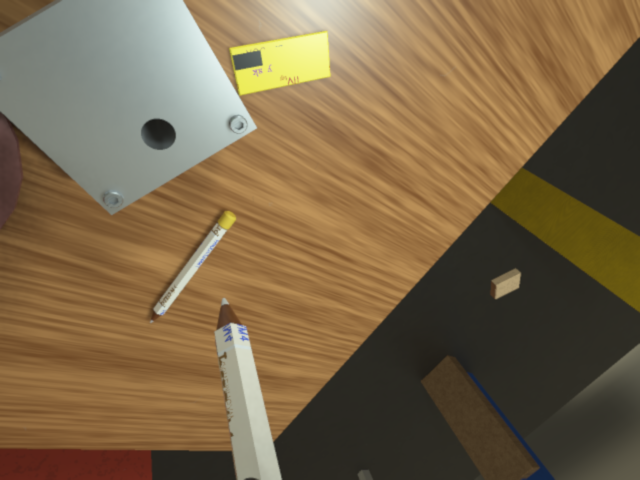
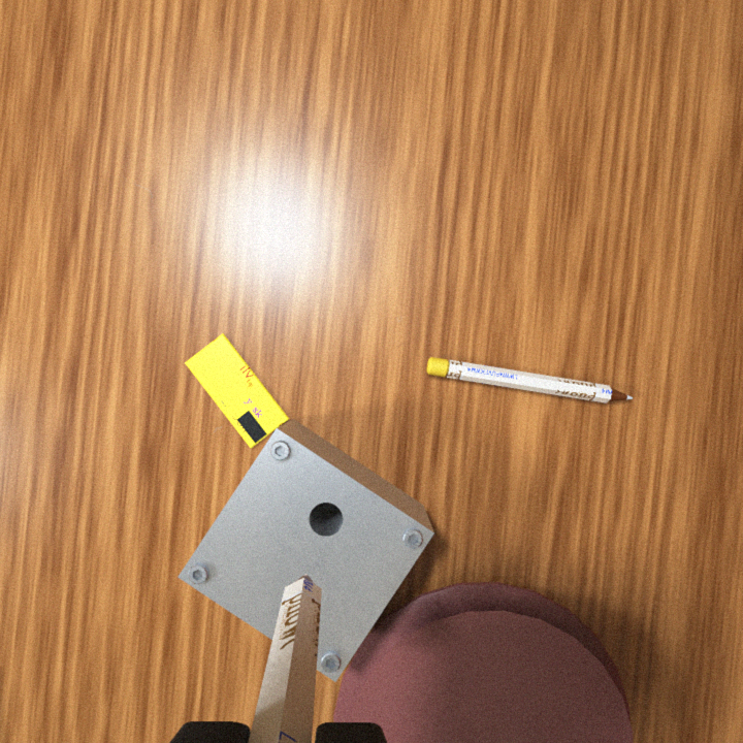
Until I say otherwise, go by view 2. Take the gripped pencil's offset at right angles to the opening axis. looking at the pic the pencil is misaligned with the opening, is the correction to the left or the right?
to the left

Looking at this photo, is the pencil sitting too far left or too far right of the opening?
It's sitting too far right.

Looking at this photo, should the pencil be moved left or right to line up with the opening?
It should be moved left.

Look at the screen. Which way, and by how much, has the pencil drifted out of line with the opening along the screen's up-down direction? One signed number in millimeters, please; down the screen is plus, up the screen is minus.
-12 mm

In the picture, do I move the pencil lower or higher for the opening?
Move it lower in the picture.

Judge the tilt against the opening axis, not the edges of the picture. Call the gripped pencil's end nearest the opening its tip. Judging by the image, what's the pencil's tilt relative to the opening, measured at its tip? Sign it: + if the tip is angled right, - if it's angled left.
-4°
